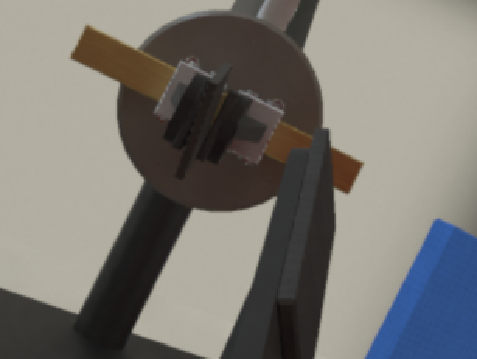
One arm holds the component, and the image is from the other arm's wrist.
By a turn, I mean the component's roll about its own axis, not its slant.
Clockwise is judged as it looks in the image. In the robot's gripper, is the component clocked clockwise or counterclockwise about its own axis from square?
Counterclockwise

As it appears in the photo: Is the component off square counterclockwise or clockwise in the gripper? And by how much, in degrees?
6° counterclockwise
